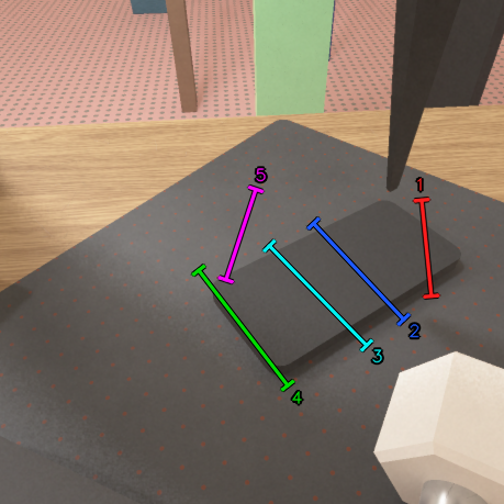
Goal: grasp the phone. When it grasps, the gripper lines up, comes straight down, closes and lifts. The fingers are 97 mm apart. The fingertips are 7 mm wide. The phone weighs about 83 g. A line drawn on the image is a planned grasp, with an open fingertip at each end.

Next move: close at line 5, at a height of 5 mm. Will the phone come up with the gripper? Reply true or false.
false
